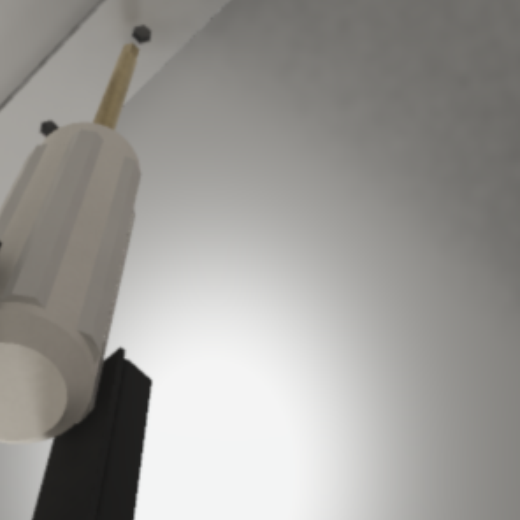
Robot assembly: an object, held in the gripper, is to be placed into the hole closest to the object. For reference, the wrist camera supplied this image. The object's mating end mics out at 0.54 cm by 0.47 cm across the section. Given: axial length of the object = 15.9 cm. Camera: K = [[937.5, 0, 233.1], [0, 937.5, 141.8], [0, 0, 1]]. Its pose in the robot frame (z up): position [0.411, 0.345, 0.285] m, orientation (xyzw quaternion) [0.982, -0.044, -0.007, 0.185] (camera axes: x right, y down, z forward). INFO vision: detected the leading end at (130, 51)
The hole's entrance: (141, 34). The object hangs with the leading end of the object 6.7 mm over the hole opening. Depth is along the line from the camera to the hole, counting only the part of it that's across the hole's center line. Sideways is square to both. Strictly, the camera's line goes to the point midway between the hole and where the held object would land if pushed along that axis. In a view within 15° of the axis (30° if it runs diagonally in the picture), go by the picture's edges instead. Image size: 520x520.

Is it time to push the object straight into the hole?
No. Roll the object 2° anticlockwise, as seen from its tail end. Move the object 1.4 mm to the right and 3.8 mm nearer to the camera. Then guide it straight in.

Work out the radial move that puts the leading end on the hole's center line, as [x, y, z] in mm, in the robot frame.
[3.0, 2.8, 0.0]

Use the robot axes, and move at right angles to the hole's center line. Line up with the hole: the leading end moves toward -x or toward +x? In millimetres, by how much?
+x, 3.0 mm

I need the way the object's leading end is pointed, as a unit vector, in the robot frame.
[0.00, 0.01, -1.00]

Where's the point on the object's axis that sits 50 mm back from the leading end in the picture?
(109, 110)

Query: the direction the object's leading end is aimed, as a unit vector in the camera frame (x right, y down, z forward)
[0.00, -0.37, 0.93]

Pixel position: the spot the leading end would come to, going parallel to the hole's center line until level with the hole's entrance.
(133, 44)
